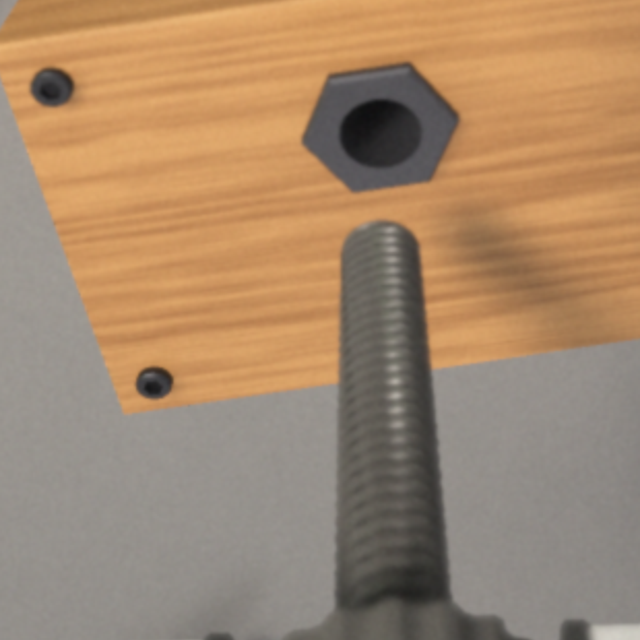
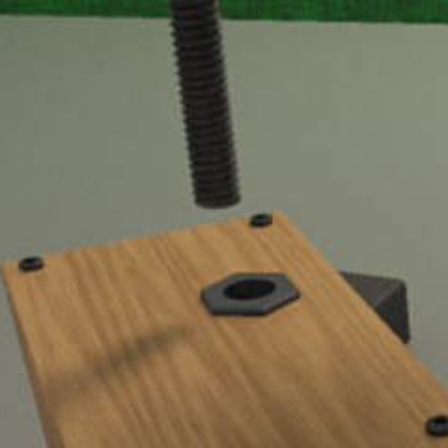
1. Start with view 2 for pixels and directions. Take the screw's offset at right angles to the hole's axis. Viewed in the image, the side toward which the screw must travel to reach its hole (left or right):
Right
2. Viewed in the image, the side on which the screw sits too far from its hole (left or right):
Left
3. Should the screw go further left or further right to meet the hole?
right
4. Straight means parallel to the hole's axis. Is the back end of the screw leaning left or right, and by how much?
Right, 2°
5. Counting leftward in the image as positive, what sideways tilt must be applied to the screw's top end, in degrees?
2°
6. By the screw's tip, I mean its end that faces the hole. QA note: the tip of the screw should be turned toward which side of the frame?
Right
